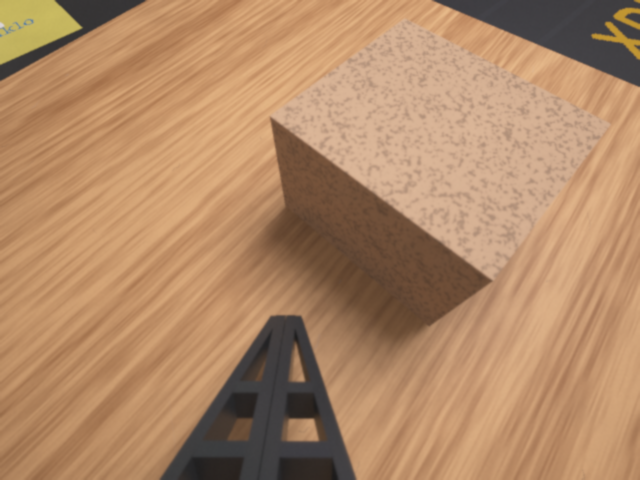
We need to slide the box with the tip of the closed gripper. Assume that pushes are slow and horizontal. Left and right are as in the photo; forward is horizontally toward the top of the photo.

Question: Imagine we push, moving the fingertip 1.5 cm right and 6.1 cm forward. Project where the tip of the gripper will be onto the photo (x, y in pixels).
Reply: (334, 158)

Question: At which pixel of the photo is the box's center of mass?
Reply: (417, 172)

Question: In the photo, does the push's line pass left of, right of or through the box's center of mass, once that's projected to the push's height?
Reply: Left of it

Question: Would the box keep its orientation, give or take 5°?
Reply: No
